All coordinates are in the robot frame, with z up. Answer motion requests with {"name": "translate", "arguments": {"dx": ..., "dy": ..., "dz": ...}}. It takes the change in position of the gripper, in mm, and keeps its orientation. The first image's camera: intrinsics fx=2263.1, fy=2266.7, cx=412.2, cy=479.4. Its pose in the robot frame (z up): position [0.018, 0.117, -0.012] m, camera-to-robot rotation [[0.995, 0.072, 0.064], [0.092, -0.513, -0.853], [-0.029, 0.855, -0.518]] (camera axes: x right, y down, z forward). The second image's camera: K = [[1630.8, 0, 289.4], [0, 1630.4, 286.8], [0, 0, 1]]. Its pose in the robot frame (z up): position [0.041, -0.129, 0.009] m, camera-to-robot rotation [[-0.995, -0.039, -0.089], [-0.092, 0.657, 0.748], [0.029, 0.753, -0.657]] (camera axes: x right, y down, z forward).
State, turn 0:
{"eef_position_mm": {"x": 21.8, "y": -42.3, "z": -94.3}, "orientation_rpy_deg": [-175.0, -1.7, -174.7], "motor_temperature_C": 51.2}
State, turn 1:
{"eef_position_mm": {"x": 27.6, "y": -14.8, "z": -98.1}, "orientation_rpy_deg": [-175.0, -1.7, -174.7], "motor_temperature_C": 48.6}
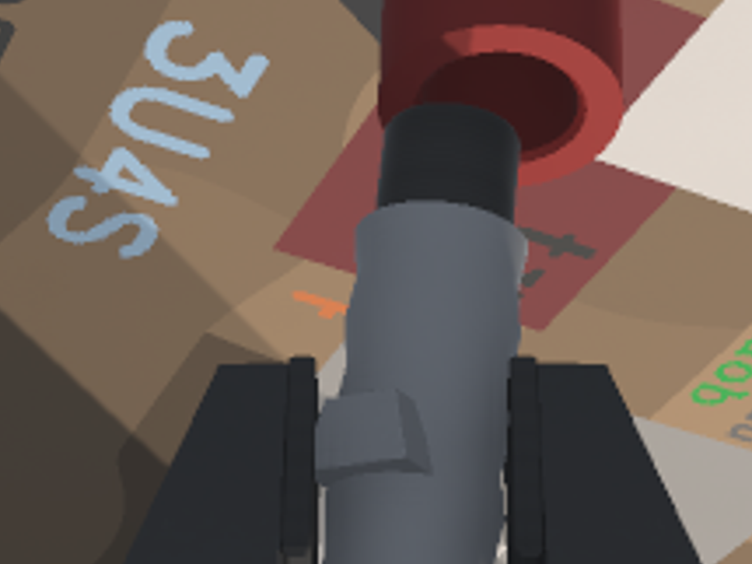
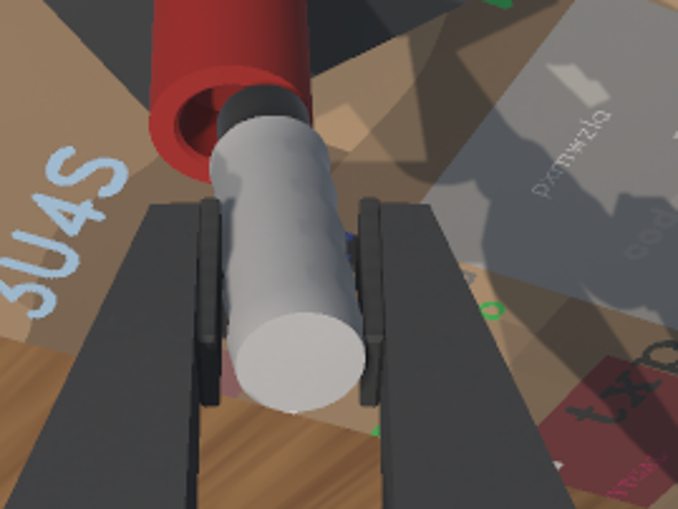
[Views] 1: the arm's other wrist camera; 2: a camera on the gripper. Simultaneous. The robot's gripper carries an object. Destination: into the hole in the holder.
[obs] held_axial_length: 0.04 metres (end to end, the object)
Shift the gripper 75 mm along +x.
{"name": "translate", "arguments": {"dx": 75.0, "dy": 0.0, "dz": 0.0}}
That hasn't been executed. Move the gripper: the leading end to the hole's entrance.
{"name": "translate", "arguments": {"dx": 3.2, "dy": 2.0, "dz": -1.0}}
